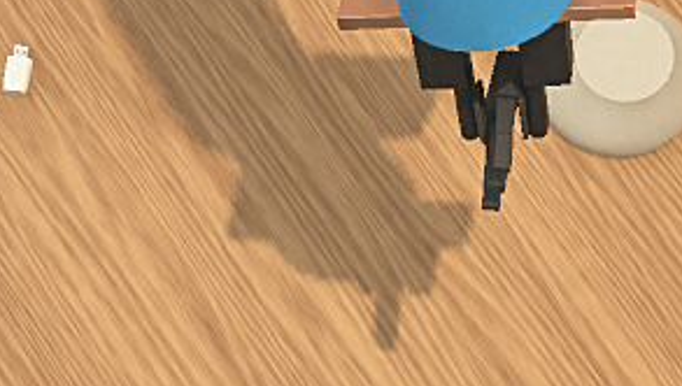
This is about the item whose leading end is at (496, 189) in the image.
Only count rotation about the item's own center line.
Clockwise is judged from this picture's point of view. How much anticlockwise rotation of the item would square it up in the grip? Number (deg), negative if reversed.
15
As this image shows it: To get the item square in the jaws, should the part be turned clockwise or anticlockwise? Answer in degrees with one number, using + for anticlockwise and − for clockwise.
15
